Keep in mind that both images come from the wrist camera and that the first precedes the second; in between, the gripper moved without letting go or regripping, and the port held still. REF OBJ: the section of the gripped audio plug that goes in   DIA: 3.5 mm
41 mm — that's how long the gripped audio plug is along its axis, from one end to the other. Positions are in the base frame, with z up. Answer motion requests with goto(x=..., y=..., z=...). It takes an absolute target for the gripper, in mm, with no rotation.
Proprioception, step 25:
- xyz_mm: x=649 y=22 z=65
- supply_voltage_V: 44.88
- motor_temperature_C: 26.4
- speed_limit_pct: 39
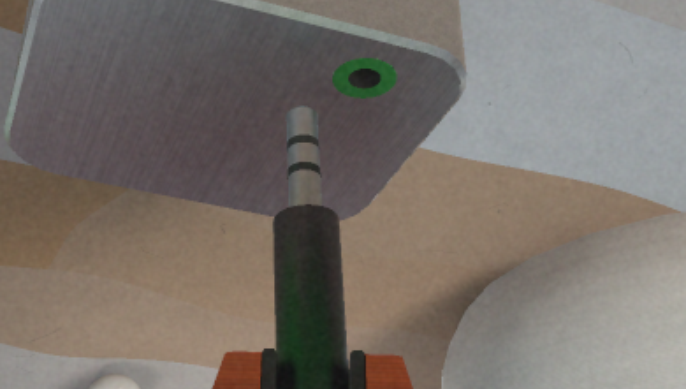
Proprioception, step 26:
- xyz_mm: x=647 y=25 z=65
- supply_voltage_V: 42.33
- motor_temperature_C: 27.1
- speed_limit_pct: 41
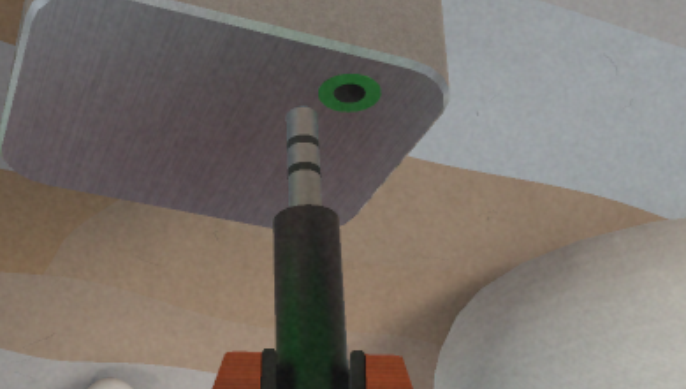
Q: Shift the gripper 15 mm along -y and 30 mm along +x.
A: goto(x=677, y=10, z=65)
